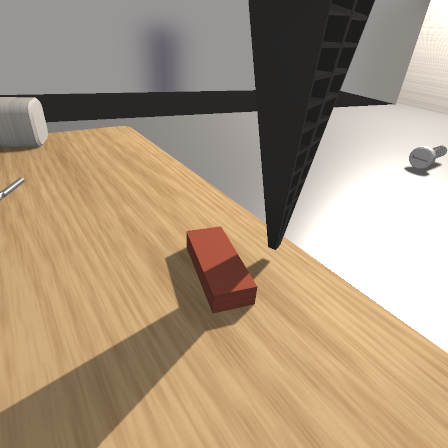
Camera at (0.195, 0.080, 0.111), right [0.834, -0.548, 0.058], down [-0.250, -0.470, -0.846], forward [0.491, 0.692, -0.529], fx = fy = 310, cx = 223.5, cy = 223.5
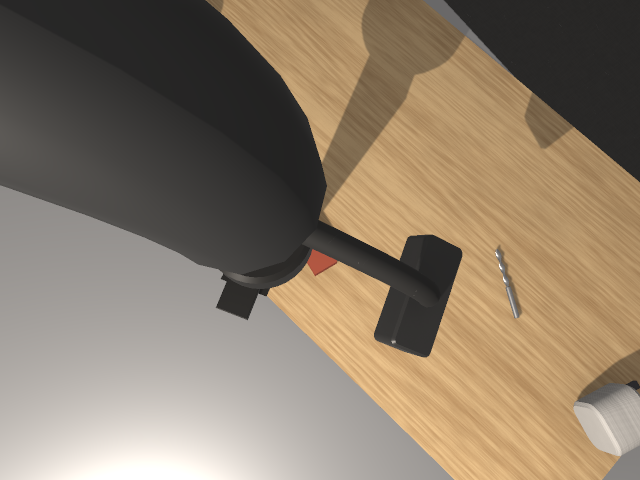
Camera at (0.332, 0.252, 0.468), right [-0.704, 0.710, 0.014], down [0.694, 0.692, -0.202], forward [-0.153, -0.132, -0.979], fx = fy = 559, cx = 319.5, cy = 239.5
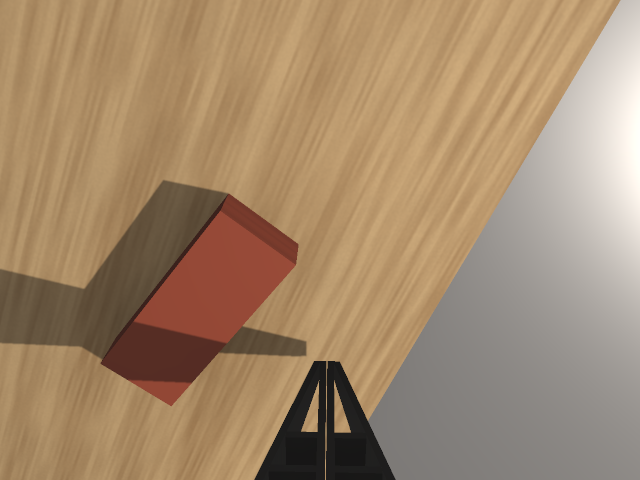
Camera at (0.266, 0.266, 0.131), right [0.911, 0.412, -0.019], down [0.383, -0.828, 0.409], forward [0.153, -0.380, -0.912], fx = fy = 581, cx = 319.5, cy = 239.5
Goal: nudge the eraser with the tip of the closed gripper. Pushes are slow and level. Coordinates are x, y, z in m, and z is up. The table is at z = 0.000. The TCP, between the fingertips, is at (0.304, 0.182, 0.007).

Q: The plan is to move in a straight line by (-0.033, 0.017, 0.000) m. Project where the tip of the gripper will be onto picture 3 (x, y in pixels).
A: (229, 267)

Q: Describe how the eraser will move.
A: It slides, and turns counterclockwise by about 30° (seen from above).

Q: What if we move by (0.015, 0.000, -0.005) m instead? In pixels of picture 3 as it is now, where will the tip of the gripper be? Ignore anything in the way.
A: (378, 376)
